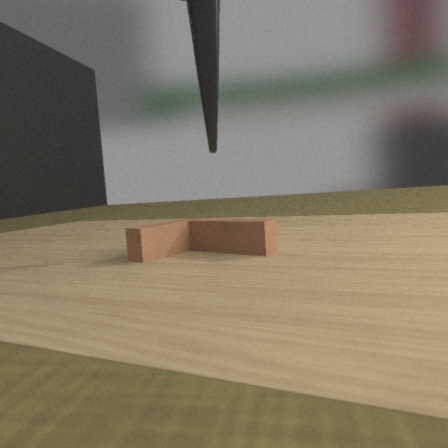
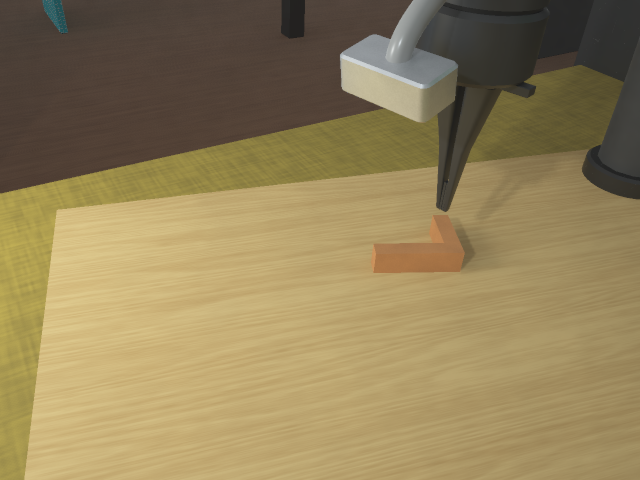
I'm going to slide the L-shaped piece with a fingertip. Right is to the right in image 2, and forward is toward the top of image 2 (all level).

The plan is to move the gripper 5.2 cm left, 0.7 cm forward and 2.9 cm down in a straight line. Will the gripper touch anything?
No.
